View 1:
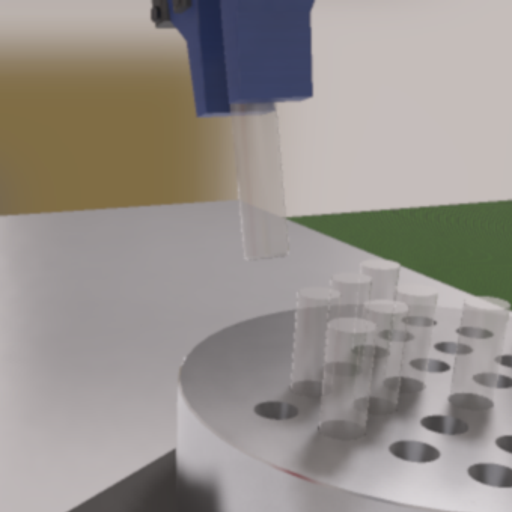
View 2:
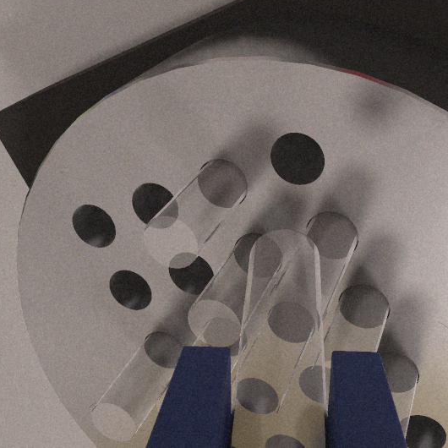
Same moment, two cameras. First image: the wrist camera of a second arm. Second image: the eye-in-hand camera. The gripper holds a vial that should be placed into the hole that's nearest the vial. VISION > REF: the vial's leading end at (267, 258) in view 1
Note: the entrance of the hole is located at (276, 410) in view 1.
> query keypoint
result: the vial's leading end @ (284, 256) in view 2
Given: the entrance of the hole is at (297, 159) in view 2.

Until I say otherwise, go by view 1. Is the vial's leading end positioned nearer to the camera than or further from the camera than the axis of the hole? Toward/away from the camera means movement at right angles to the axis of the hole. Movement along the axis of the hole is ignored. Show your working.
View 1: leading end at (267, 258), hole at (276, 410)
View 2: leading end at (284, 256), hole at (297, 159)
Let g be the gap along the axis, d the offset away from view 1's camera, and s the offset to the right in view 1
s ≈ -5.5 mm
In view 1 it looks 44.3 mm out along the axis: 0.91 g + 0.41 d = 44.3
In view 2 it looks 8.8 mm across the axis (right is positive): 1.0 d - 0.05 s = 8.8
Solving: g = 44.8 mm, d = 8.5 mm
Answer: further
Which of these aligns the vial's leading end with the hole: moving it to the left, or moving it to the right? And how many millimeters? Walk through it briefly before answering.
Leading end at (267, 258), hole at (276, 410)
Gap along the axis ≈ 44.8 mm
Pushed straight in, it lands at (258, 398)
Its miss has a component of 18.0 px to the left
Scale that way ≈ 3.26 px/mm
Offset = 18.0 / 3.26 = 5.5 mm
Answer: right, 5.5 mm
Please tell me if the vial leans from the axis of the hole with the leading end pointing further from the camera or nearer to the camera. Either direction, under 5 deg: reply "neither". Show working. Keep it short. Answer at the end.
If it were straight, the vial would be seen about 76° from end-on
It's seen about 89° from end-on
Its back end leans 89 - 76 = 13° further from the camera, so its leading end points nearer to the camera
Answer: nearer
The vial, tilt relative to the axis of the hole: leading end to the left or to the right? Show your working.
Leading end at (267, 258)
30 mm back along its center line: (257, 152)
If it were straight, that would be at (273, 152)
The difference has a component of 15.8 px to the left
At about 3.56 px/mm, that's 15.8 / 3.56 = 4.4 mm
Its back end leans asin(4.4 / 30) = 8° that way, so its leading end points to the right
Answer: right
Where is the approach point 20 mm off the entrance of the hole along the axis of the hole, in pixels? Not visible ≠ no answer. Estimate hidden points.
(280, 348)
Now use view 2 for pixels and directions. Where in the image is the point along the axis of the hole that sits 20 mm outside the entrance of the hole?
(272, 193)
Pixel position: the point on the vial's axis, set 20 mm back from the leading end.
(282, 319)
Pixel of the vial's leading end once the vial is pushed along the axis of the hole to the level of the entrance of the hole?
(337, 165)
